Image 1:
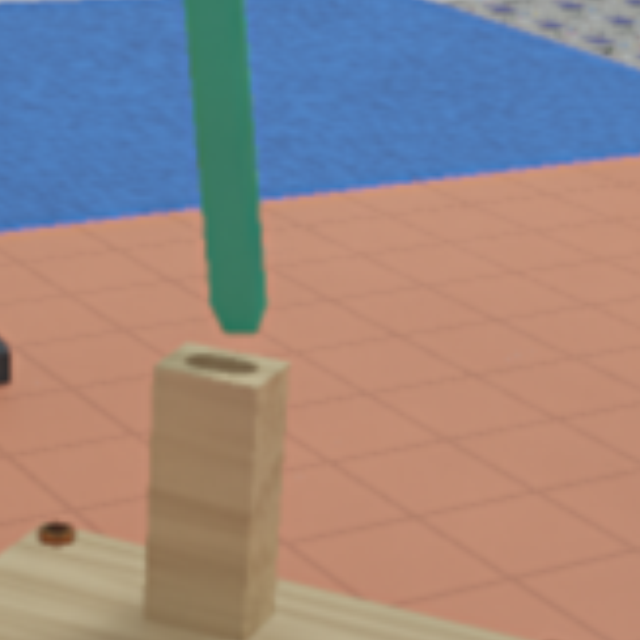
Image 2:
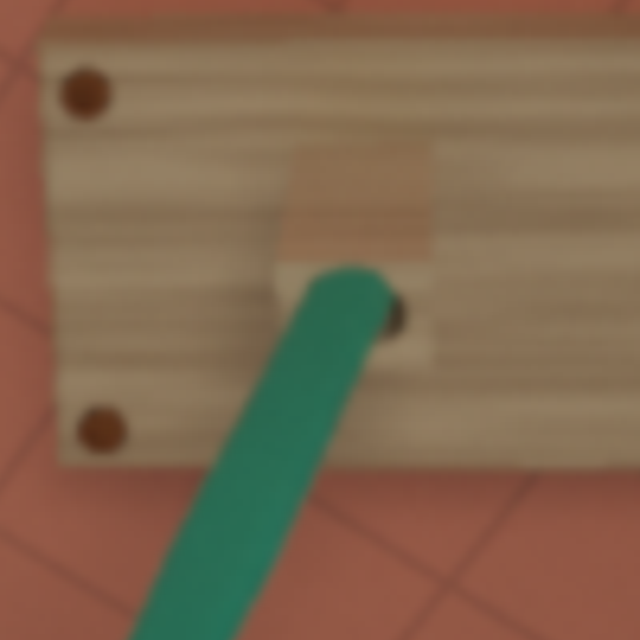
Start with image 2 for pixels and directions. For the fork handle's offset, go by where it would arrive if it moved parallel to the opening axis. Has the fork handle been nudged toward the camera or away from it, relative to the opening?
Toward it
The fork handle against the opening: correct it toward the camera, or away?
away
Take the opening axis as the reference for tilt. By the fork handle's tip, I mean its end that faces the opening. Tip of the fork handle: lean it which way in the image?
Left
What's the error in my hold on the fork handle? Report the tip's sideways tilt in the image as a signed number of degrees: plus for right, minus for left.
8°
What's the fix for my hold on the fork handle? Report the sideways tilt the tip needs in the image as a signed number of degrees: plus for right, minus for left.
-8°
